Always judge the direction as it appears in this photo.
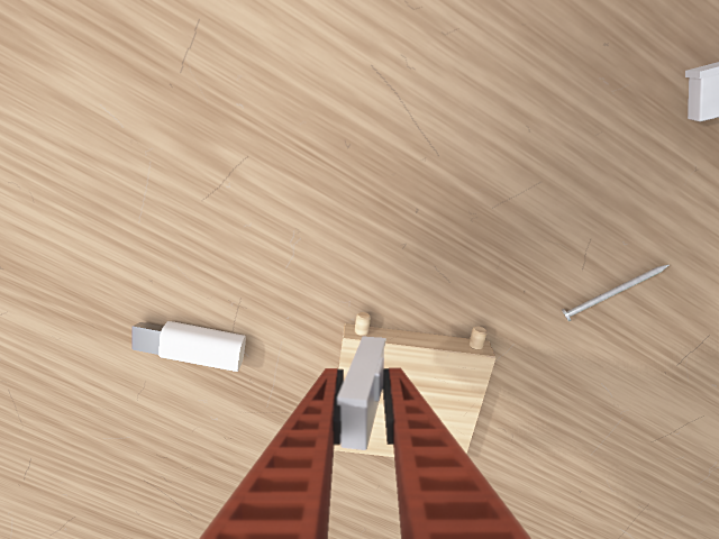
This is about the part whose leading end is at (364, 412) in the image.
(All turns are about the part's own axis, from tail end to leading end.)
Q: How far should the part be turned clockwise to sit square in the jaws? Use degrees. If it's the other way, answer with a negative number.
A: -10
